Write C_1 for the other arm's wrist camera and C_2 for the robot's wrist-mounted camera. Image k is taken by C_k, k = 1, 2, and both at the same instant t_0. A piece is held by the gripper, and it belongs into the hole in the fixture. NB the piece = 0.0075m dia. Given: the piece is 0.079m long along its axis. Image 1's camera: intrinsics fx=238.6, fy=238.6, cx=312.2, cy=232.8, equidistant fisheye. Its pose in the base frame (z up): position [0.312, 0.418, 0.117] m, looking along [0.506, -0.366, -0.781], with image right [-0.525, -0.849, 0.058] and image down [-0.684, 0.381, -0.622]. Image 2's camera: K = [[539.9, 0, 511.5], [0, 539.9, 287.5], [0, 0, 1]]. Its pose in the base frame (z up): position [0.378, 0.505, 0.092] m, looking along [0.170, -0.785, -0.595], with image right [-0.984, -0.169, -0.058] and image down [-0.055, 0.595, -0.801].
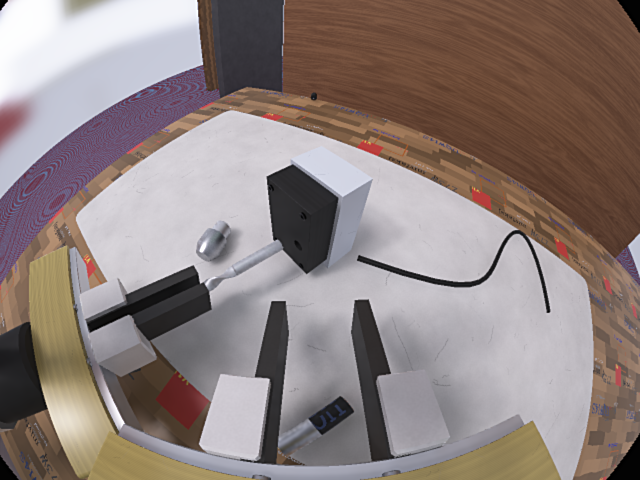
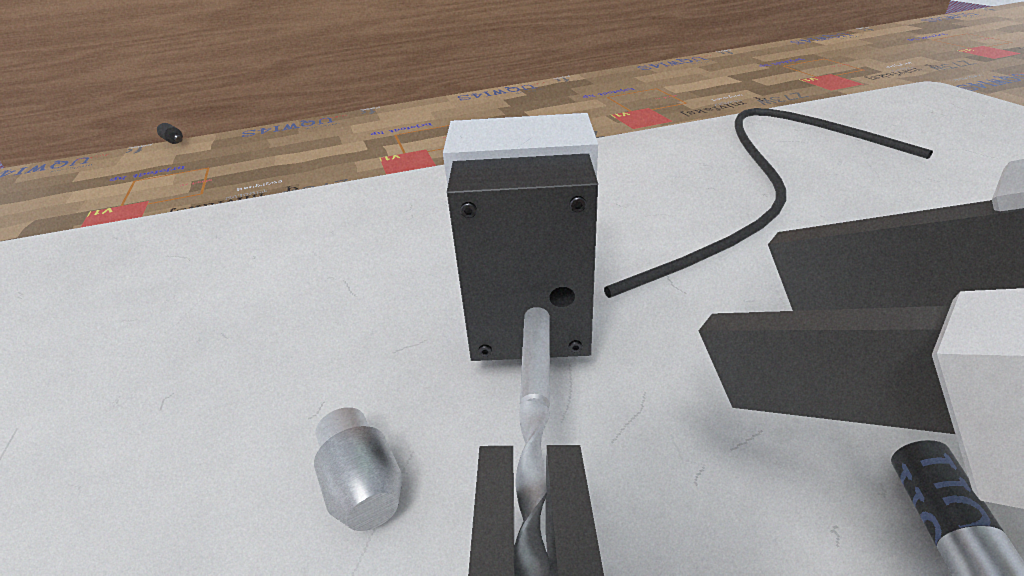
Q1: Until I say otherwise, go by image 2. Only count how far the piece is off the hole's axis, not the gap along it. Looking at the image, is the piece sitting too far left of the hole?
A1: Yes
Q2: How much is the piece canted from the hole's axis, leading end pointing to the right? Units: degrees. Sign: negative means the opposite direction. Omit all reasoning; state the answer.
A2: +3
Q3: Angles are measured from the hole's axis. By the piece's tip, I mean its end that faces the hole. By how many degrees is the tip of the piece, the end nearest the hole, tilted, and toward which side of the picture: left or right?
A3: 3° to the right
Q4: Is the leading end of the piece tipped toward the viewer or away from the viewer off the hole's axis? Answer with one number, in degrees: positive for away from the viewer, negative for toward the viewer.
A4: +1
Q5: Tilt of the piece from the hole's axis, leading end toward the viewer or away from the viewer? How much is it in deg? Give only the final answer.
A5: 1 degree away
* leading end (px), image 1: [280, 244]
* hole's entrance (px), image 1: [298, 245]
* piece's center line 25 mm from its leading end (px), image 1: [248, 262]
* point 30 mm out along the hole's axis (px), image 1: [260, 270]
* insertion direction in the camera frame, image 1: [0.74, -0.49, 0.45]
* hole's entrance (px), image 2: [562, 297]
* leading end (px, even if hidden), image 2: [536, 315]
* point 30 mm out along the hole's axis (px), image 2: [571, 365]
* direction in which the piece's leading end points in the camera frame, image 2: [0.05, -0.59, 0.80]
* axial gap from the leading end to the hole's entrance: 8.1 mm
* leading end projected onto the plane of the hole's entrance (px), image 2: [535, 299]
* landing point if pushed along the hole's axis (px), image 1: [290, 238]
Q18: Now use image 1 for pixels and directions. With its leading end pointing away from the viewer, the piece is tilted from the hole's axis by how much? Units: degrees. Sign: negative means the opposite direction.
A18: -1
